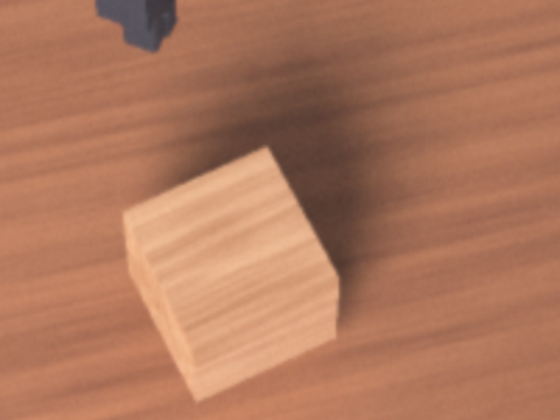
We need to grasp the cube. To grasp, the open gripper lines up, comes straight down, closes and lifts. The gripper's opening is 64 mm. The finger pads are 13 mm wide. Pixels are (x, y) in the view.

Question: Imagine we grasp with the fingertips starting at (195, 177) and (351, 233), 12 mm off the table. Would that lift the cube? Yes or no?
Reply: No
